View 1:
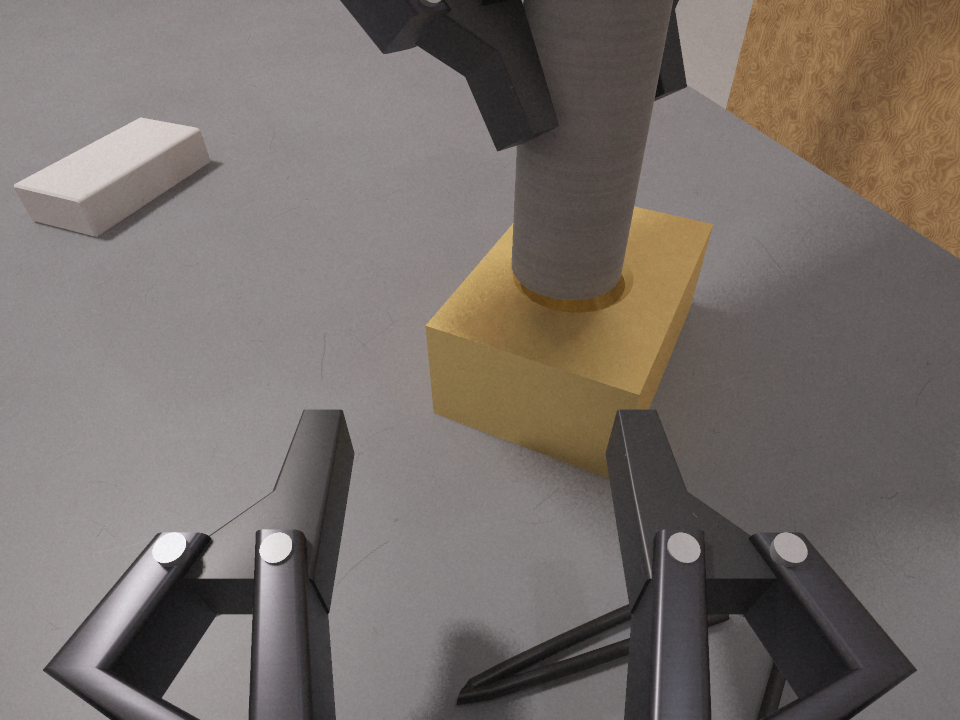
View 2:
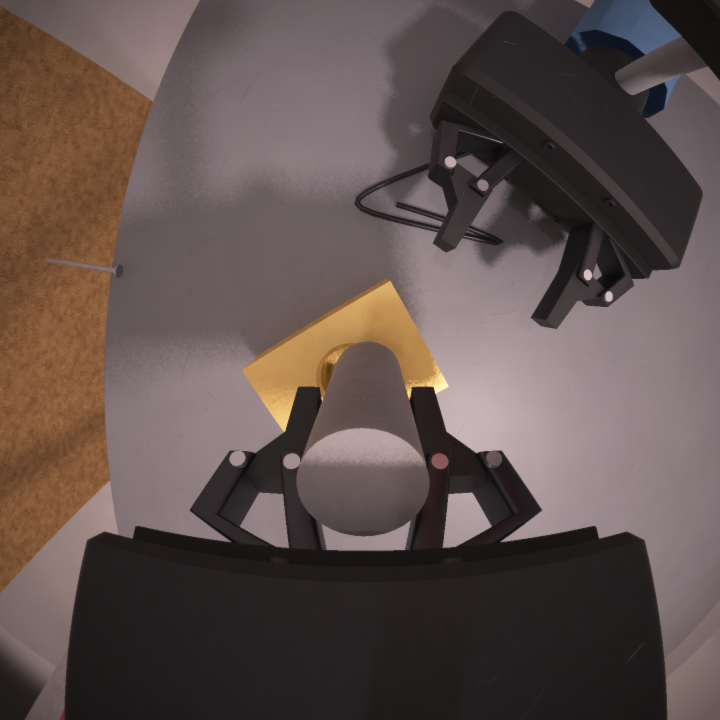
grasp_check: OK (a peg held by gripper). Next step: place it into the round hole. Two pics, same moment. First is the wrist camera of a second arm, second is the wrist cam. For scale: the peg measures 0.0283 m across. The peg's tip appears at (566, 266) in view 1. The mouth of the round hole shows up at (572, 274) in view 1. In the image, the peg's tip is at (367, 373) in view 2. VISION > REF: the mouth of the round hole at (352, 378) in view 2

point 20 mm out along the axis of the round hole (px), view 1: (579, 210)
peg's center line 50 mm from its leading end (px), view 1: (589, 63)
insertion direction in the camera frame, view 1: [0.01, 0.73, 0.69]
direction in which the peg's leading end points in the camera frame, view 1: [0.00, 0.73, 0.68]
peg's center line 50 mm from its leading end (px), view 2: (365, 422)
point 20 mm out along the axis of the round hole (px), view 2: (350, 393)
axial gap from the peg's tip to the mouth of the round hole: 8.3 mm
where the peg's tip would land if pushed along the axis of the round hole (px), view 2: (367, 368)
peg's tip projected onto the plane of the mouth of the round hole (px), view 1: (563, 292)
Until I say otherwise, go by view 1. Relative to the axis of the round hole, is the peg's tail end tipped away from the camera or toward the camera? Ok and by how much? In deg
away, 1°
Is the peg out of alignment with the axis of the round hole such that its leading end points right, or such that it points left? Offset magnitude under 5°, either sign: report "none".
none
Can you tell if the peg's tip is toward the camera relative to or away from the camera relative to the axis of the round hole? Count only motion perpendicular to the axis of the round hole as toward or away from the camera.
toward
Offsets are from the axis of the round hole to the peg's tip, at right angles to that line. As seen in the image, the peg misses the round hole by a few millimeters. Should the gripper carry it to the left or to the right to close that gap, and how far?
To the right, 1.9 mm
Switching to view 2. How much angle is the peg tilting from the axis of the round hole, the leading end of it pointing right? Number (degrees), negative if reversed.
1
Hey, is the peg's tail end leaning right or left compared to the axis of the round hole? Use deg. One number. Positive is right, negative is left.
-1
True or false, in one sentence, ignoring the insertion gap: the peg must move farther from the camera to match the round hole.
True, it must move farther from the camera.
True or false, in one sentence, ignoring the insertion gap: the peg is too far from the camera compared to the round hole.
False, it is not too far from the camera.
